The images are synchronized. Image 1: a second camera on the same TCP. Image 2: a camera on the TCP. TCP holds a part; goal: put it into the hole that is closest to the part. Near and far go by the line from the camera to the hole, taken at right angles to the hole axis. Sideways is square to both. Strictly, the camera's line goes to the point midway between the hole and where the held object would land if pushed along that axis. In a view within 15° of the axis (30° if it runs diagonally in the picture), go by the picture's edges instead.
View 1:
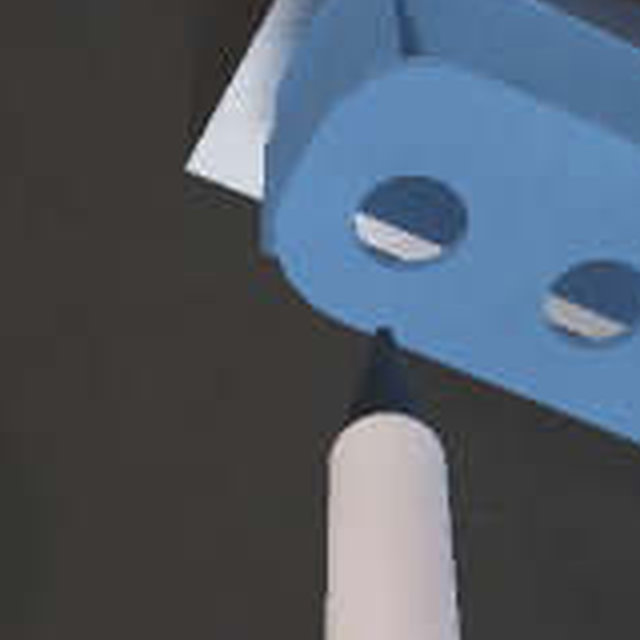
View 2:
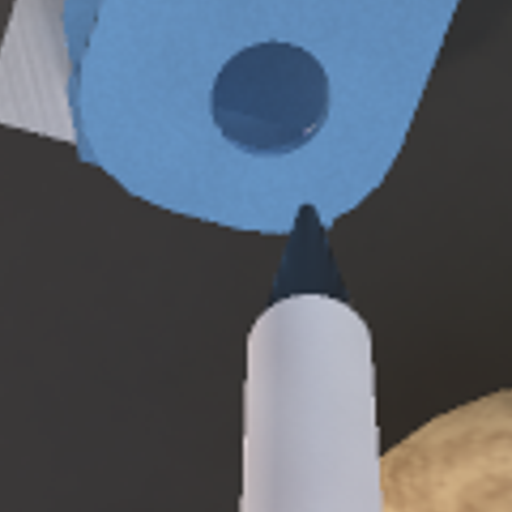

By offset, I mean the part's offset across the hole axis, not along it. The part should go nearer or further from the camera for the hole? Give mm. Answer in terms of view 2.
Nearer, 4.0 mm.
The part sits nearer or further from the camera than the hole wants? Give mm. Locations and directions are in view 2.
Further, 4.0 mm.
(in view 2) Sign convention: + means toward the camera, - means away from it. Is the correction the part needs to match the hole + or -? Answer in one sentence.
The correction is +.
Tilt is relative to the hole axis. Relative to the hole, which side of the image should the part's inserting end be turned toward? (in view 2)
Left
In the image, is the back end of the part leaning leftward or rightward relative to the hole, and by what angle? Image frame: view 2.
Leftward, 10°
